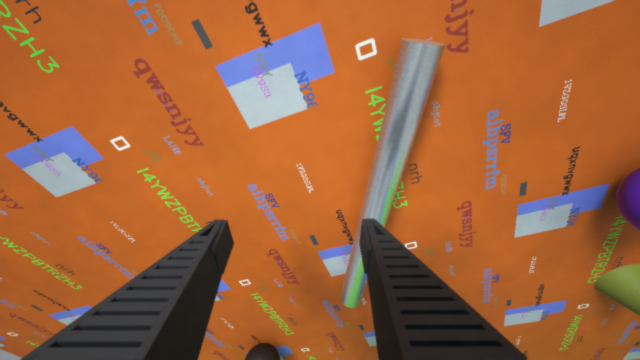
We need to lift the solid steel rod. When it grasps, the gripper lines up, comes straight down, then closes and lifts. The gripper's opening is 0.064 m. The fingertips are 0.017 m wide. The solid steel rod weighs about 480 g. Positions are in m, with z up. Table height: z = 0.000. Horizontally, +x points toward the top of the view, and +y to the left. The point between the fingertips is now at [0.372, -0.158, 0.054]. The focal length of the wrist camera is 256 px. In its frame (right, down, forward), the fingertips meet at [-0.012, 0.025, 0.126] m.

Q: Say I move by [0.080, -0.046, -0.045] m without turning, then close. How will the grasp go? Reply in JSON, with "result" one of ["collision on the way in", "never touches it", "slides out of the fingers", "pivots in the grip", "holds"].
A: {"result": "pivots in the grip"}
